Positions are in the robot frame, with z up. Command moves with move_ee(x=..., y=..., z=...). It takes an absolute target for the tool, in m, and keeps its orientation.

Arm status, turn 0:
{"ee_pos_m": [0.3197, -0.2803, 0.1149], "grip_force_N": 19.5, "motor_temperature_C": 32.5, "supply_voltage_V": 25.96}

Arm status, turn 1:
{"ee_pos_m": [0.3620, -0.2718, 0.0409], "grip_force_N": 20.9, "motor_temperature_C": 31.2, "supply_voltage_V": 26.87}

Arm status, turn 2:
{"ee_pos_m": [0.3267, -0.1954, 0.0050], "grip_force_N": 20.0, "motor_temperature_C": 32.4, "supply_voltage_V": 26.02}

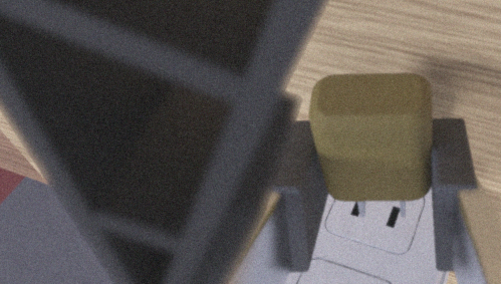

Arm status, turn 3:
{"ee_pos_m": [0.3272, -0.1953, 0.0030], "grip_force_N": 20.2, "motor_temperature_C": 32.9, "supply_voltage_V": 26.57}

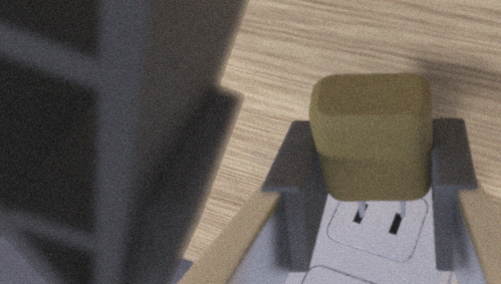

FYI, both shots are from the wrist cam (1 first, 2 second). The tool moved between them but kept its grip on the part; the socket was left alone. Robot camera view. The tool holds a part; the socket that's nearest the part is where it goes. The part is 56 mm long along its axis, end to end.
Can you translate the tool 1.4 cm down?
move_ee(x=0.3272, y=-0.1953, z=-0.0110)

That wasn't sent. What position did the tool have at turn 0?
[0.3197, -0.2803, 0.1149]

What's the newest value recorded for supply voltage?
26.57 V
